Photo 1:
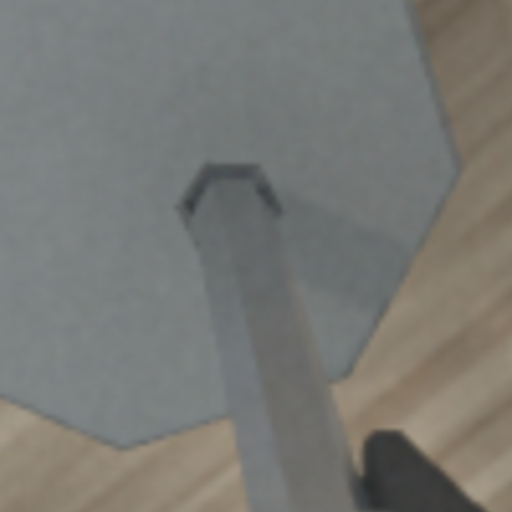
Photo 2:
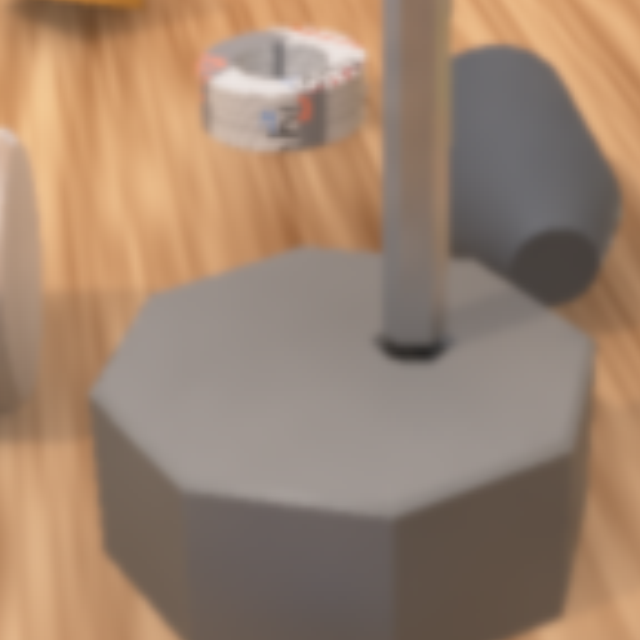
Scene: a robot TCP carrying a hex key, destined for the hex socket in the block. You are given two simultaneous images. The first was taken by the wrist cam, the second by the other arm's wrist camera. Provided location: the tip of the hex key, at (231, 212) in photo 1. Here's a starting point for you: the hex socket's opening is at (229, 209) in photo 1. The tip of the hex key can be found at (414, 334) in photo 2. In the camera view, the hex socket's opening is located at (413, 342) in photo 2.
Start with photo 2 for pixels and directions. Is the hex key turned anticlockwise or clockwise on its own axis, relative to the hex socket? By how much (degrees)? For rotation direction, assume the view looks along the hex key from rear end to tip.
5° anticlockwise
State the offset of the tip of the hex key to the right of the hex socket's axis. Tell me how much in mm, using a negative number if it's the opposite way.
0.1
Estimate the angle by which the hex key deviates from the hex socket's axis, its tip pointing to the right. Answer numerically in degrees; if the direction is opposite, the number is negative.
0
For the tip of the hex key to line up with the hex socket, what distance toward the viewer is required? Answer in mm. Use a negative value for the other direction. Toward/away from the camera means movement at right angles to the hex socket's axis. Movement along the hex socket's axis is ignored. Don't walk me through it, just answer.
0.1
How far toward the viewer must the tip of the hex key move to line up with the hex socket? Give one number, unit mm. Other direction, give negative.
0.1
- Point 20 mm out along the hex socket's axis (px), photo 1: (244, 268)
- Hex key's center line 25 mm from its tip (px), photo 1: (251, 289)
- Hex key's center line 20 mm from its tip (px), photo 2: (415, 212)
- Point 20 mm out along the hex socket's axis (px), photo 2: (414, 220)
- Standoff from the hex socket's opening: 1.3 mm
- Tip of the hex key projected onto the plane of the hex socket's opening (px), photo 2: (414, 341)
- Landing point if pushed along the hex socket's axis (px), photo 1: (230, 209)
